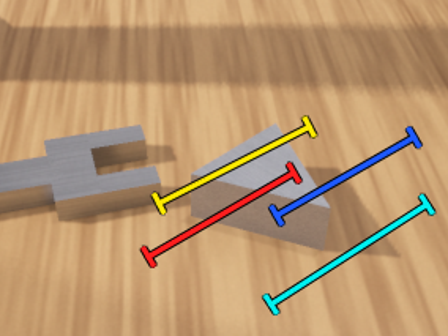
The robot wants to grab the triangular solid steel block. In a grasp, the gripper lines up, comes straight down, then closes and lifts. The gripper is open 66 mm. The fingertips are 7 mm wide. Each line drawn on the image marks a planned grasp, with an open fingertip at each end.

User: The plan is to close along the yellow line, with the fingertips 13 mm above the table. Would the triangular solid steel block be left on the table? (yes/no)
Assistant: no
